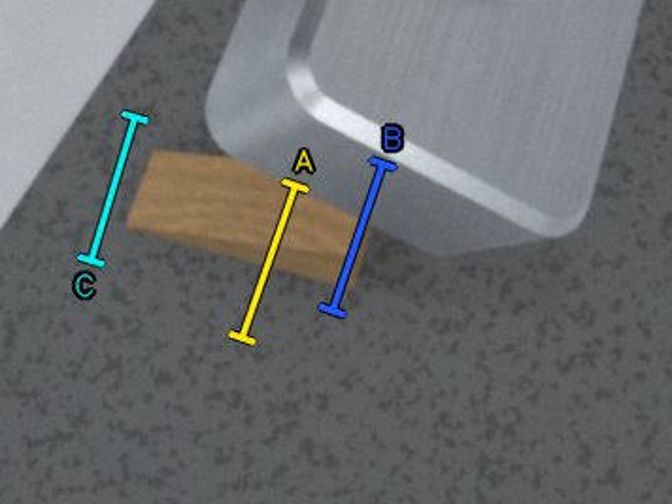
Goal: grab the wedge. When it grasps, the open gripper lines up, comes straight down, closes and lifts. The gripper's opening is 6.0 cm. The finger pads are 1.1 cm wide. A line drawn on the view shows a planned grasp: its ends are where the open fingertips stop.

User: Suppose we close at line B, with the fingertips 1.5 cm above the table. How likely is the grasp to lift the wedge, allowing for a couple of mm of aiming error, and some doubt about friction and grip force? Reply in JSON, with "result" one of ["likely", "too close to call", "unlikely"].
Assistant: {"result": "likely"}
